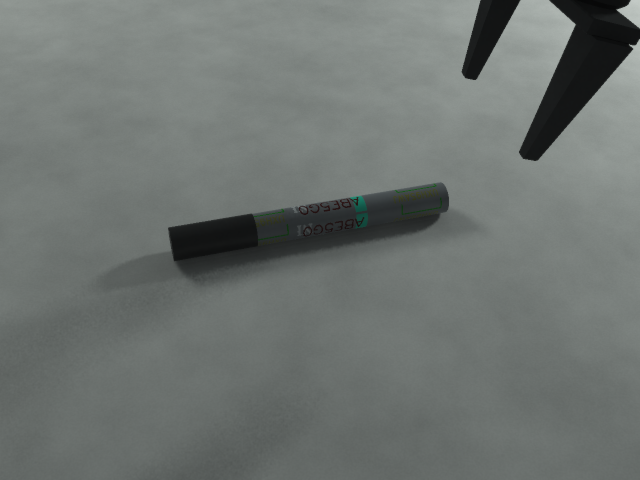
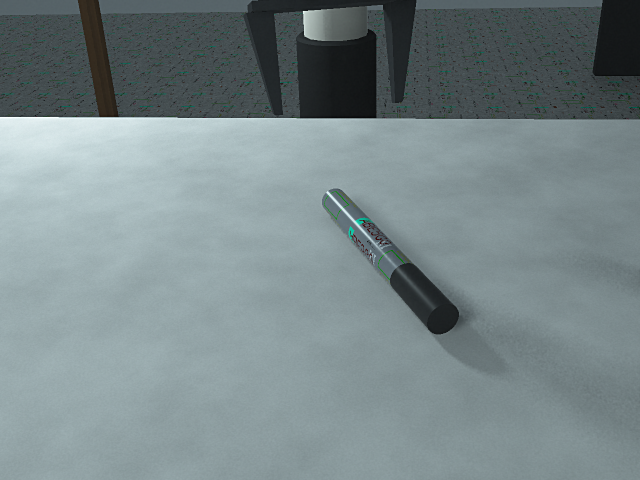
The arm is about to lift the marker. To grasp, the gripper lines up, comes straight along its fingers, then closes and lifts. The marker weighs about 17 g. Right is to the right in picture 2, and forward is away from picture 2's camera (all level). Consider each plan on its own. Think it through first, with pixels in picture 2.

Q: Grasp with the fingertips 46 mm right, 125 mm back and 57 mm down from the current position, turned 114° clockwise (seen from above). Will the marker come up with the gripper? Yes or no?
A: Open fingertips: (437, 341) and (444, 264)
Their height above the table: 3 mm
Way in: clear.
The fingers overlap it by 13 mm from their tips.
They meet a corner or a slope.
That's too steep for friction to hold.
Answer: No

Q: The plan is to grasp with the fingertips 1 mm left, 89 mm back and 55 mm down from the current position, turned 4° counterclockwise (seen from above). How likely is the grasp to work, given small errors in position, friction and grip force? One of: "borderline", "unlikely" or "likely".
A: Open fingertips: (279, 272) and (404, 250)
Their height above the table: 6 mm
Way in: clear.
The fingers overlap it by 11 mm from their tips.
Width at the pads: 15 mm
Once gripped, the pads press on it head-on.
Weight: about 17 g
Center of mass: (380, 251)
The pads can hold that.
Answer: likely

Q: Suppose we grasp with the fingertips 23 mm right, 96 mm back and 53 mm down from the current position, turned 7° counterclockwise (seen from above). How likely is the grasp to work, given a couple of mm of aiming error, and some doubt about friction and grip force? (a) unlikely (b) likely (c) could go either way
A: Open fingertips: (327, 276) and (449, 250)
Their height above the table: 8 mm
Way in: clear.
The fingers overlap it by 9 mm from their tips.
Width at the pads: 15 mm
Once gripped, the pads press on it head-on.
Weight: about 17 g
Center of mass: (380, 251)
The pads can hold that.
Answer: b
